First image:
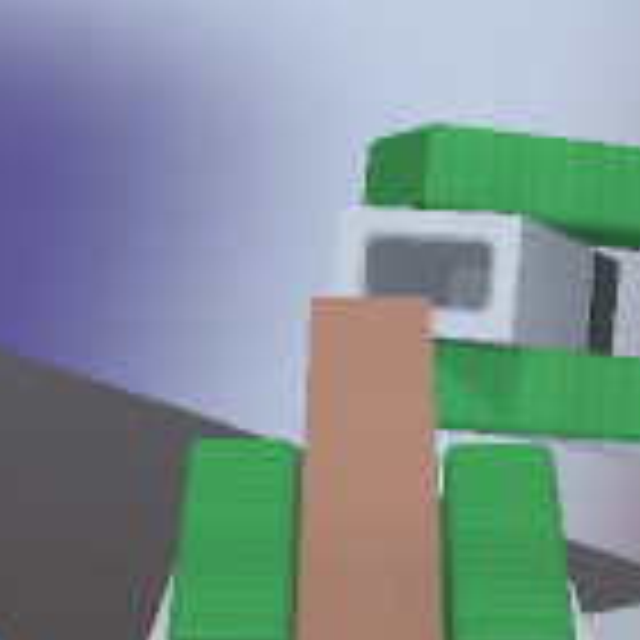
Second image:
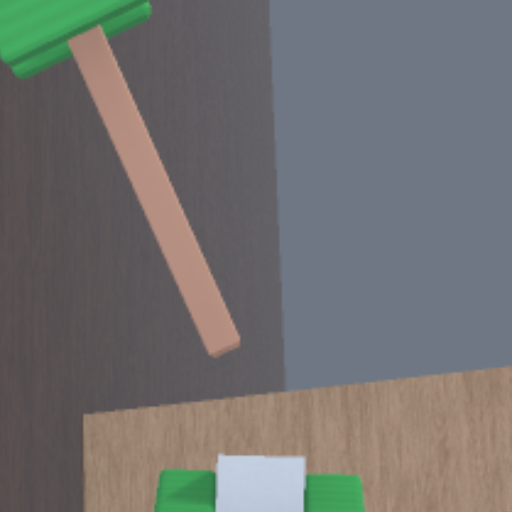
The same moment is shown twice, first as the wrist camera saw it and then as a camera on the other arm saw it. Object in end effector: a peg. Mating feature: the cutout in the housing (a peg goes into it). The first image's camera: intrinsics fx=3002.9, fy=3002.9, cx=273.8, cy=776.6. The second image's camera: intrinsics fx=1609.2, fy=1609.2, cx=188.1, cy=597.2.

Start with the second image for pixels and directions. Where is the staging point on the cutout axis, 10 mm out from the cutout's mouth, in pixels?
[263, 371]
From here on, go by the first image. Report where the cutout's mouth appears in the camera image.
[425, 272]
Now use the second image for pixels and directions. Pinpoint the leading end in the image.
[225, 349]
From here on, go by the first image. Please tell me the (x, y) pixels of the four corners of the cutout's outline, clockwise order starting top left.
[365, 235], [491, 242], [485, 310], [360, 302]
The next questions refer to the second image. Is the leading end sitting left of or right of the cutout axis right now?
left
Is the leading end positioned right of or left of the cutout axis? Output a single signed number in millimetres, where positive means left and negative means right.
4
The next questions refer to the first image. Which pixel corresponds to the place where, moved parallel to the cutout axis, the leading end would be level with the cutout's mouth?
[416, 331]
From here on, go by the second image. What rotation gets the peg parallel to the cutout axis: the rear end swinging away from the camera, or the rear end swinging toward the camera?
away
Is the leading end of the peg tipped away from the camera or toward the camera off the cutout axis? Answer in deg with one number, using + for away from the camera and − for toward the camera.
18
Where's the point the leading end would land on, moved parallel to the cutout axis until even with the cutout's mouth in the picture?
[221, 464]
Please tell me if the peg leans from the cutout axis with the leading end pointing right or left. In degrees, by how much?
26° right
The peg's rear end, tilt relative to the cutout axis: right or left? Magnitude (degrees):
26° left
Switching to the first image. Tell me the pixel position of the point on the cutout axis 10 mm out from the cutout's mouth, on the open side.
[388, 260]
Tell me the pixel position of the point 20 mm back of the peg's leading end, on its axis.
[370, 446]
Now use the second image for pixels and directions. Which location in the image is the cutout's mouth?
[260, 465]
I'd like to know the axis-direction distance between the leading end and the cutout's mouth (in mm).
12
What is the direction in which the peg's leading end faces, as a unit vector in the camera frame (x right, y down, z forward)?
[0.42, 0.88, 0.22]
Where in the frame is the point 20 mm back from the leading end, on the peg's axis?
[146, 173]
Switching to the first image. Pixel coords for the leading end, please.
[370, 319]
